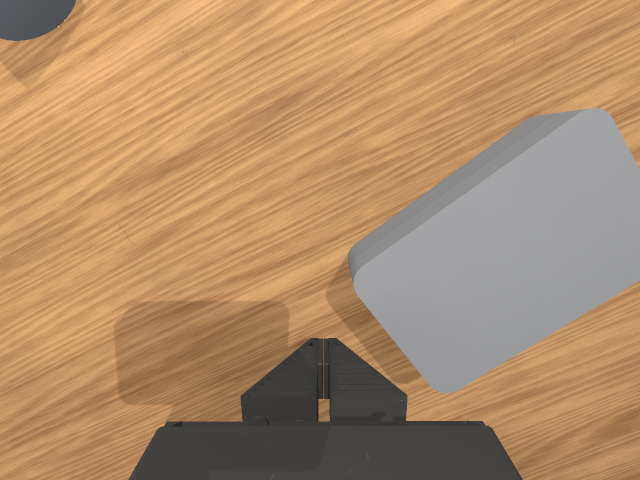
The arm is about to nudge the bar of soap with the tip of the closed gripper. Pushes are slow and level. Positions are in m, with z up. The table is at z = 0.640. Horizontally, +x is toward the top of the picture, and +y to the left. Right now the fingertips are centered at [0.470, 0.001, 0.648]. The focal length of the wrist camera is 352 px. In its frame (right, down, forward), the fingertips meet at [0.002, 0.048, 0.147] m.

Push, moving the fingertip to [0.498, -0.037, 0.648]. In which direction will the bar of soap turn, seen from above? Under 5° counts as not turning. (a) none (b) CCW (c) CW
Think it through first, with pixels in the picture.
The push goes from [323, 354] to [419, 292].
In the picture, it goes mostly right.
The center of mass is at [492, 254]. Projected to the push's height, it's at [485, 249].
The push's line passes through the center of mass.
Pushing right, through the center of mass, slides it with almost no turn.
Answer: a

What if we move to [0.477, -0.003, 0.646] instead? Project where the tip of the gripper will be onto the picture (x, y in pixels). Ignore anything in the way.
[332, 337]

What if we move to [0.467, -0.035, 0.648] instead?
[409, 362]

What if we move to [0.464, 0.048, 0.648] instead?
[212, 367]

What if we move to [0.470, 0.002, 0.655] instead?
[321, 365]
